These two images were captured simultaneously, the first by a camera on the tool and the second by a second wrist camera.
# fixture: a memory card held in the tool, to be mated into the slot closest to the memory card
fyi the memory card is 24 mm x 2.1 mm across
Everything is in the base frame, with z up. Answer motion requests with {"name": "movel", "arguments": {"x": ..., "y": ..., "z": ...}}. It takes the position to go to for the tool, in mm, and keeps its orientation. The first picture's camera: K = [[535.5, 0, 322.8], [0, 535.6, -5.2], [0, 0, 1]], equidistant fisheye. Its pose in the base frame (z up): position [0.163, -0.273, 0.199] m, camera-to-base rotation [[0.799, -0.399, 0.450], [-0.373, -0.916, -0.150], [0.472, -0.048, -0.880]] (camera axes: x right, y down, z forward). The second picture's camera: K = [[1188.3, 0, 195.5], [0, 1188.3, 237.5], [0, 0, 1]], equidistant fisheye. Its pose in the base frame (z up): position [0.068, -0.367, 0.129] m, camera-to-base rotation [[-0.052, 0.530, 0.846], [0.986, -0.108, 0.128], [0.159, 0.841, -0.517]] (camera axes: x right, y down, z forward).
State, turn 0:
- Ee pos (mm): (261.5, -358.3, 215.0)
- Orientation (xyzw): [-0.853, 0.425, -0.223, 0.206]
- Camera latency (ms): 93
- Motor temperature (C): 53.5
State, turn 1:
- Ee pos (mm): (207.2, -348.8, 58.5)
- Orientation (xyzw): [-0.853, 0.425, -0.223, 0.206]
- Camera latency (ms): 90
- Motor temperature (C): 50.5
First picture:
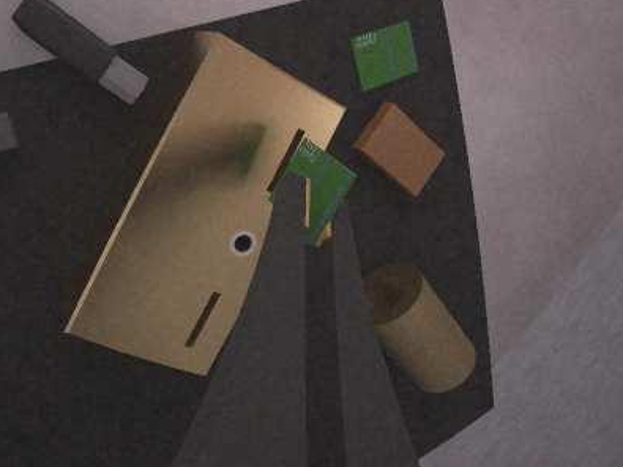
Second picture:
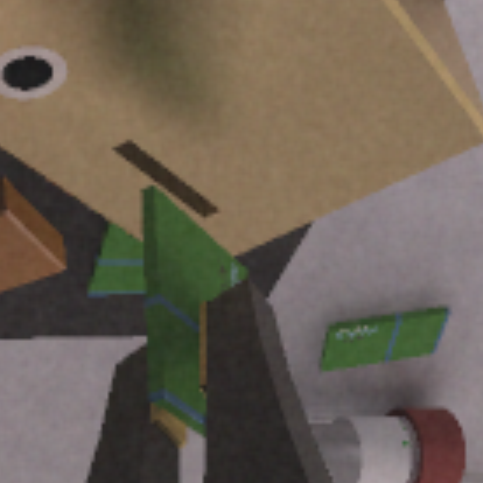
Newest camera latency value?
90 ms
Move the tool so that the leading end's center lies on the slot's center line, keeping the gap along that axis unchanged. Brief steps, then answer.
Now at (207.2, -348.8, 58.5)
Move by (3.7, -2.0, 0.0)
x: 207.2 + 3.7 = 210.9
y: -348.8 - 2.0 = -350.8
z: 58.5 + 0.0 = 58.5
Answer: {"name": "movel", "arguments": {"x": 210.9, "y": -350.8, "z": 58.5}}
